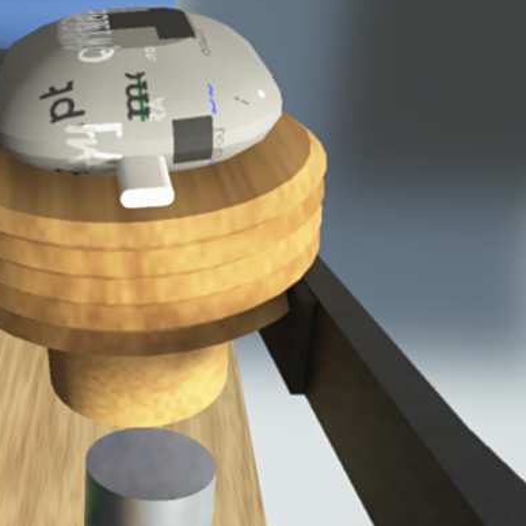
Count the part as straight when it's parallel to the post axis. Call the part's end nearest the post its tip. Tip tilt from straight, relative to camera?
10.2° away from the camera.

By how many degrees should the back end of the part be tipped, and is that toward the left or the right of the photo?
3.8°, toward the right.

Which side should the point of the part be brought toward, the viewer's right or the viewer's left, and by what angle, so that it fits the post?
The viewer's left, 3.8°

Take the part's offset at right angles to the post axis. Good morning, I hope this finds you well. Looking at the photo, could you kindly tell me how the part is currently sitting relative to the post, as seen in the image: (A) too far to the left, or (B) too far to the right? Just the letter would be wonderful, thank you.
A

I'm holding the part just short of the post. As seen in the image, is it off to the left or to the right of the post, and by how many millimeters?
To the left, 3.0 mm
